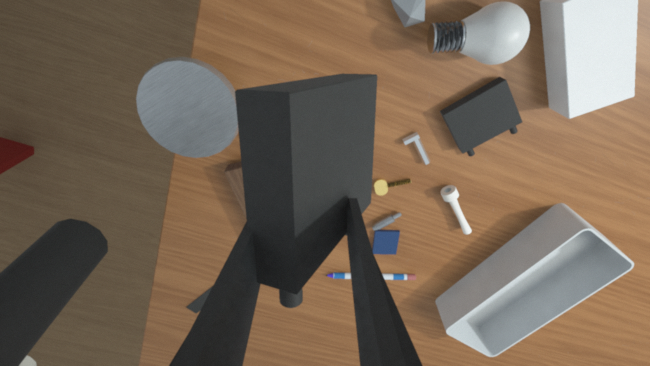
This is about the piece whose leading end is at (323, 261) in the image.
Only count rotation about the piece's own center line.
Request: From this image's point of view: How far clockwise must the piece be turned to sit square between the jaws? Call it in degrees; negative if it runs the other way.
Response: -25
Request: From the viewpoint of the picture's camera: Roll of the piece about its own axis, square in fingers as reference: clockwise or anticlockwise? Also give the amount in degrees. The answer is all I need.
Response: 25 deg clockwise
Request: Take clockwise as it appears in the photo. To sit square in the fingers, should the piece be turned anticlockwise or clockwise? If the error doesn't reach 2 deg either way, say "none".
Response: Anticlockwise
